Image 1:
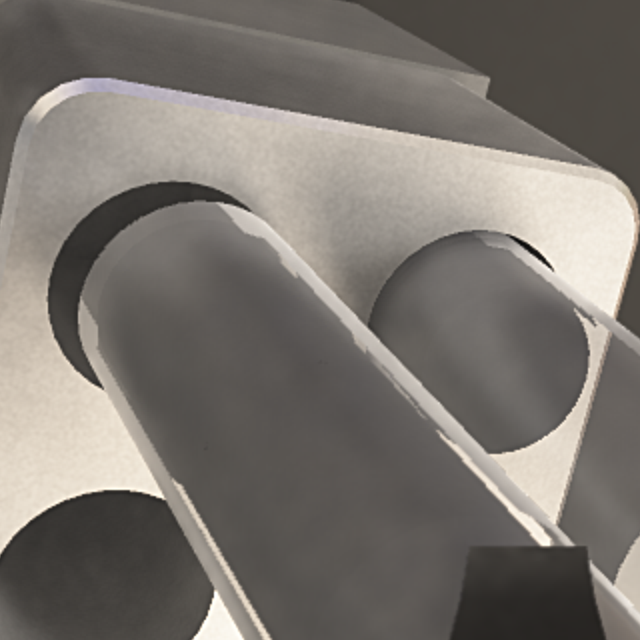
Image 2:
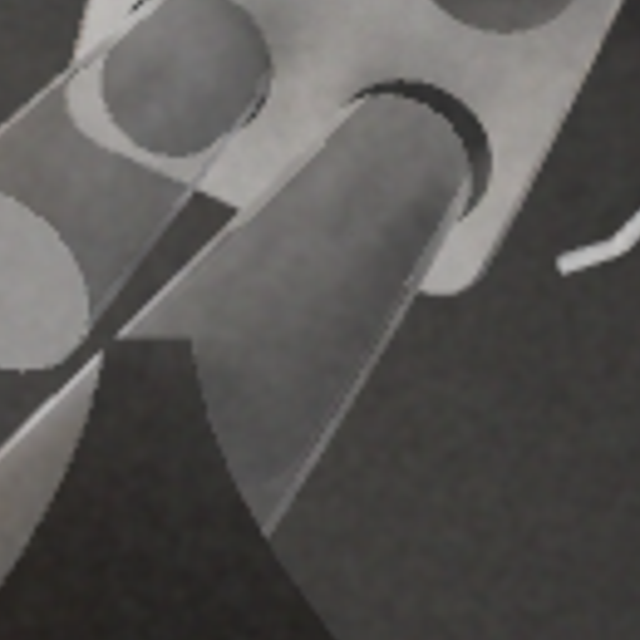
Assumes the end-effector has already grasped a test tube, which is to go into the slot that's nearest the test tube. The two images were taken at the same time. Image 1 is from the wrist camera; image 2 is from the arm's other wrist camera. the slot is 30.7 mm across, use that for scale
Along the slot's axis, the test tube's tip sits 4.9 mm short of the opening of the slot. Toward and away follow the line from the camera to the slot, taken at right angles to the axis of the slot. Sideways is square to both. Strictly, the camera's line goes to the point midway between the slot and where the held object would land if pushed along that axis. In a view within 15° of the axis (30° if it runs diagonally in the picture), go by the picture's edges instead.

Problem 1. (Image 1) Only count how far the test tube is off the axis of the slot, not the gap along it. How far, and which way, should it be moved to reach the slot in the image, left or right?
1.7 mm left
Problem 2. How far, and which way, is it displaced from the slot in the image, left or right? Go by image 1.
1.7 mm right
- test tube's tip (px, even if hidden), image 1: [189, 304]
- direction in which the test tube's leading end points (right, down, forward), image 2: [0.46, -0.32, 0.83]
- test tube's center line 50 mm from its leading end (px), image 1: [326, 488]
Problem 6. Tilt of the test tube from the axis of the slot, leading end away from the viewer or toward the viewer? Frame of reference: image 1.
toward
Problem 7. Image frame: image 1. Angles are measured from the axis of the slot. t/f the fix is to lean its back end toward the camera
true
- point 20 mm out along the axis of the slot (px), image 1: [198, 347]
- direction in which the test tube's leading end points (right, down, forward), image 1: [-0.46, -0.33, 0.82]
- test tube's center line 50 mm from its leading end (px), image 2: [294, 300]
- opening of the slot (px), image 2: [408, 158]
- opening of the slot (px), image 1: [169, 294]
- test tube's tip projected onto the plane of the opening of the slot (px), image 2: [399, 157]
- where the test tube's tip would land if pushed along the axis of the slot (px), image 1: [182, 291]
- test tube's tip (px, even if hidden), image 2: [393, 169]
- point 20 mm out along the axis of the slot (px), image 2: [386, 211]
